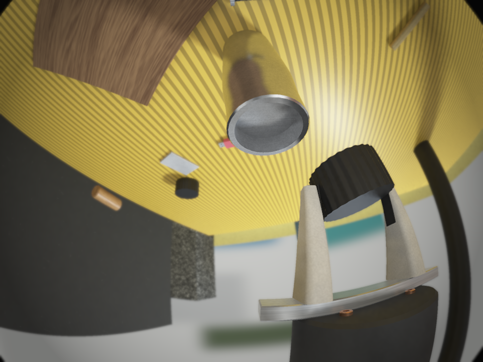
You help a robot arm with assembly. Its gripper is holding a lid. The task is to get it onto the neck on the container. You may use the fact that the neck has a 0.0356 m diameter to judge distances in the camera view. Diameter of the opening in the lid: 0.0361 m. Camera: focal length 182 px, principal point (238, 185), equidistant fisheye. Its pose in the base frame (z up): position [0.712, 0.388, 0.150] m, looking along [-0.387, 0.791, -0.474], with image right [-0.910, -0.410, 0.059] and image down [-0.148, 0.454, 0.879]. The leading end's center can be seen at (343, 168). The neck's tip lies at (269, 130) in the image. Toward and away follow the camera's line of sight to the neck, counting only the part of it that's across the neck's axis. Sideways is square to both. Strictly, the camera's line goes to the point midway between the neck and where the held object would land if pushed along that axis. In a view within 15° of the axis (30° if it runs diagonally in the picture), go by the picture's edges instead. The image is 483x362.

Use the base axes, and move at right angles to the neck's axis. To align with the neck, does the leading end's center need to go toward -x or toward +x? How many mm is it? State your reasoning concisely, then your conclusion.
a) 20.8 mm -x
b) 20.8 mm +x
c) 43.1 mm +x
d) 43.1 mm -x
Move to the right ≈ -26.7 mm, along [-0.57, -0.82, 0.00]
Move away from the viewer ≈ -34.0 mm, along [-0.82, 0.57, 0.00]
x: -26.7 × -0.57 + -34.0 × -0.82 = 43.1 mm
Final answer: c
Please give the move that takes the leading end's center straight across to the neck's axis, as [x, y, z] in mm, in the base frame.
[43.2, 2.4, 0.0]
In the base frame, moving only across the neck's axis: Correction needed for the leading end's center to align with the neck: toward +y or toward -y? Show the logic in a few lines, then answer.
Move to the right ≈ -26.7 mm, along [-0.57, -0.82, 0.00]
Move away from the viewer ≈ -34.0 mm, along [-0.82, 0.57, 0.00]
y: -26.7 × -0.82 + -34.0 × 0.57 = 2.5 mm
Final answer: +y
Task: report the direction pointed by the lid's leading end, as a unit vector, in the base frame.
[0.12, 0.06, -0.99]
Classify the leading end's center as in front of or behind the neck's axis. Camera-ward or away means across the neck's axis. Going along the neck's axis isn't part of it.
Behind
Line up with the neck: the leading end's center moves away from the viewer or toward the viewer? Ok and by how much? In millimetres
Toward, 34.0 mm
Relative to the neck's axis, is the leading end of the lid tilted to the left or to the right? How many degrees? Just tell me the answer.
Left, 7°
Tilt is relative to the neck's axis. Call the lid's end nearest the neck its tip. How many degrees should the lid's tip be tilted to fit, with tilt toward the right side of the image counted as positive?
7°
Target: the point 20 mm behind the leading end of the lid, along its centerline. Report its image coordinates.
(359, 203)
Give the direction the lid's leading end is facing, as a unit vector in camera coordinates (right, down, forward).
[-0.19, -0.86, 0.47]
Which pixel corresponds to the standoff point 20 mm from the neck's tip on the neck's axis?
(278, 170)
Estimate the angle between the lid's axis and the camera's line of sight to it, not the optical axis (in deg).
69°
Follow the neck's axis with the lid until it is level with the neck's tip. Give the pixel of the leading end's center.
(336, 153)
